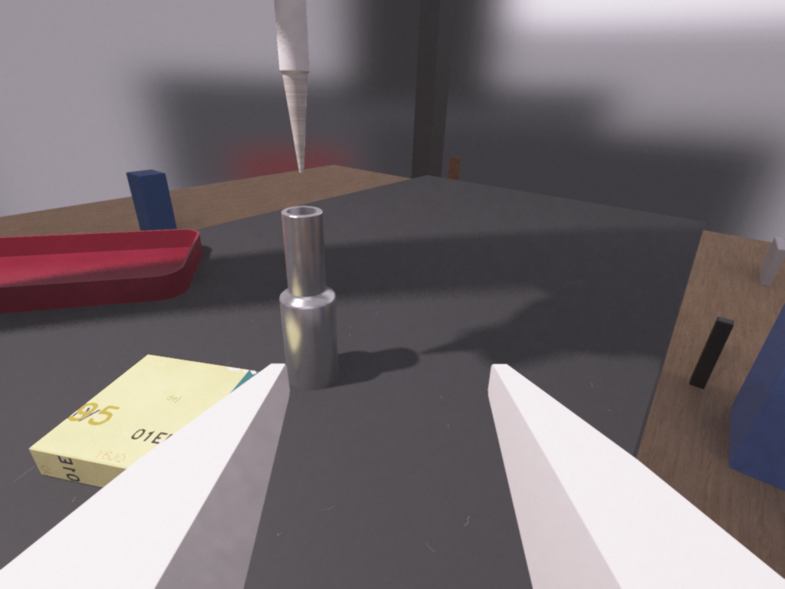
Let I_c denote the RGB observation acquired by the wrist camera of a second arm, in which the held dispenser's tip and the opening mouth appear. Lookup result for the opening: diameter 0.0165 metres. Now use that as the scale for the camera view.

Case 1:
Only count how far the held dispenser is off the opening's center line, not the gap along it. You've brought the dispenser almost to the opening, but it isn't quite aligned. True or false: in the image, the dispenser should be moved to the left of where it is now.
True

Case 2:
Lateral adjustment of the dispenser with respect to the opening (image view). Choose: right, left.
Left
